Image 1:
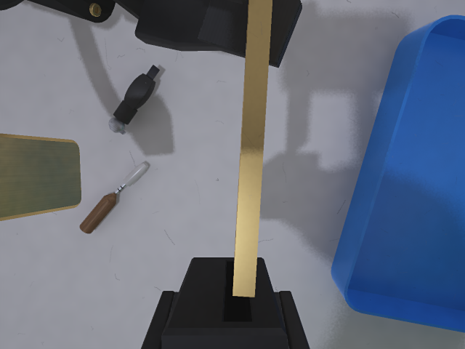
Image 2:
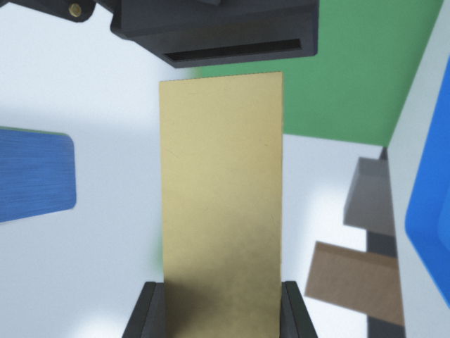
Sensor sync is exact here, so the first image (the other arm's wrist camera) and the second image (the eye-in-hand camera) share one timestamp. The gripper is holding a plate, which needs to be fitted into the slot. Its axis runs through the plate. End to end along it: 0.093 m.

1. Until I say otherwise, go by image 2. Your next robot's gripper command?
Swing the plate's tail end 3 deg toward the camera, pivoting on its leading end. Shift the plate 3.0 mm right and 2.8 mm toward the camera. Then push it straight in.

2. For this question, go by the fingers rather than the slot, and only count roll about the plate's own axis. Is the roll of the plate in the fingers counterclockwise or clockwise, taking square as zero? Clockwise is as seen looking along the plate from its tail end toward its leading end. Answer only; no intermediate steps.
counterclockwise

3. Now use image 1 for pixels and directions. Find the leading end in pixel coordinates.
(242, 266)

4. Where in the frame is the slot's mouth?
(236, 283)

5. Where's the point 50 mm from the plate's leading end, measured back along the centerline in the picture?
(252, 96)

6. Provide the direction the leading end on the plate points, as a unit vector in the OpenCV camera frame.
[-0.05, 1.00, 0.05]

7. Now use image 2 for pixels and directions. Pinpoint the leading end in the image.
(218, 78)

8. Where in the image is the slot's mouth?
(229, 51)

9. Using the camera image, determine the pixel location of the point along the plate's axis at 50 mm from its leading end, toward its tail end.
(219, 237)

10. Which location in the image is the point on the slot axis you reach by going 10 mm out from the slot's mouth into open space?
(228, 86)

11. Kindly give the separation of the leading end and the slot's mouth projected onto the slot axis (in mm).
7.0 mm

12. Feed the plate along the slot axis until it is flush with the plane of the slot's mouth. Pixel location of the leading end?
(219, 55)

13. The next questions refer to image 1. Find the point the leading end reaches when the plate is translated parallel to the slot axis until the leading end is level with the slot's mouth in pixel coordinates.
(242, 289)

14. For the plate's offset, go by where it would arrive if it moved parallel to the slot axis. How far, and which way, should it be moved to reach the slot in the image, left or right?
1.7 mm left

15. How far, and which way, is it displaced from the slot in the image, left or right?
1.7 mm right
